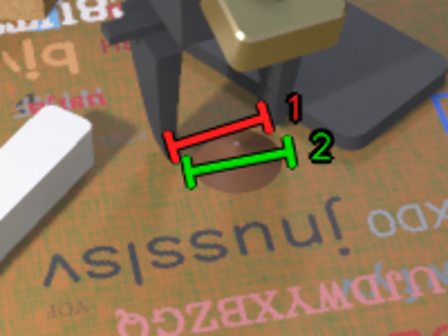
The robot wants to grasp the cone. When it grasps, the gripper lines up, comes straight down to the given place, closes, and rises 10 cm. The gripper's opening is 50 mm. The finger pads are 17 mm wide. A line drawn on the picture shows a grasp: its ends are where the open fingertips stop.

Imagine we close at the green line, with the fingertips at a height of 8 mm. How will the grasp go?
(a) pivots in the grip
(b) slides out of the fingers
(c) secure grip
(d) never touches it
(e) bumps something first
b
